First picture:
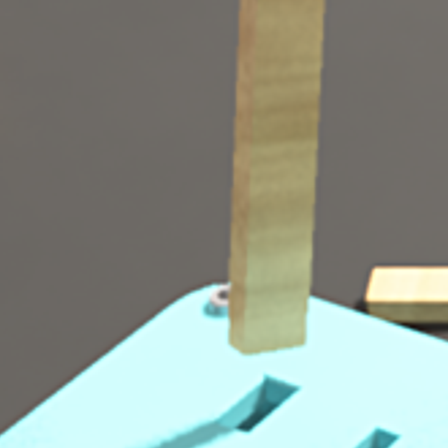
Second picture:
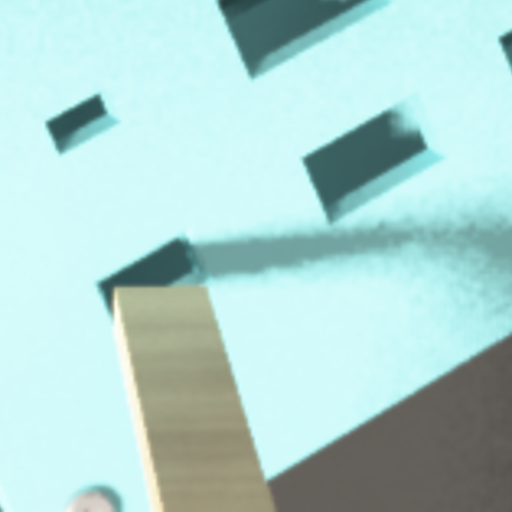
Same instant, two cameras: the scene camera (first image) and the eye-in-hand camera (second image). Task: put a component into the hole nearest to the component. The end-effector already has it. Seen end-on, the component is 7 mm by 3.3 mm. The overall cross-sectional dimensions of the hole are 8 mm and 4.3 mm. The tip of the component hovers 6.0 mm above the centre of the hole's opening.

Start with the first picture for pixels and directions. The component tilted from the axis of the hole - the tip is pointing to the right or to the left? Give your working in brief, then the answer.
Tip at [266, 348]
30 mm back along its center line: [280, 45]
If it were straight, that would be at [229, 74]
The difference has a component of 55.6 px to the right
At about 11.0 px/mm, that's 55.6 / 11.0 = 5.1 mm
Its tail end leans asin(5.1 / 30) = 10° that way, so its tip points to the left
Answer: left
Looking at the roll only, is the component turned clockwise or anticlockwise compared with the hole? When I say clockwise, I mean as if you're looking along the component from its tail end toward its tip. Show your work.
Across its tip, its midline runs from [234, 353] to [298, 343]
Matched to the hole, that would run from [243, 357] to [289, 338]
So it's rolled about 23° clockwise
Answer: clockwise
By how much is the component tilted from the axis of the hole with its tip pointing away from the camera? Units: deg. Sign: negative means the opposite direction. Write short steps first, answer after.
If it were straight, the component would be seen about 56° from end-on
It's seen about 69° from end-on
Its tail end leans 69 - 56 = 13° further from the camera, so its tip points nearer to the camera
Answer: -13
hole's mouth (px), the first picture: [255, 403]
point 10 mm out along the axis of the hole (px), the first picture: [243, 318]
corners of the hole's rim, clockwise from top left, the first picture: [212, 418], [263, 375], [297, 388], [247, 431]
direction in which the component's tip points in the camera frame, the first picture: [-0.06, 0.95, 0.30]
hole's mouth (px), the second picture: [154, 283]
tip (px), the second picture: [160, 305]
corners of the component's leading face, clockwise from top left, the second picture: [113, 285], [206, 283], [206, 325], [113, 327]
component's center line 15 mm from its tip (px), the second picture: [186, 407]
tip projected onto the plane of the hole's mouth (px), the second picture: [132, 280]
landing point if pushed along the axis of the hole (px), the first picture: [273, 398]
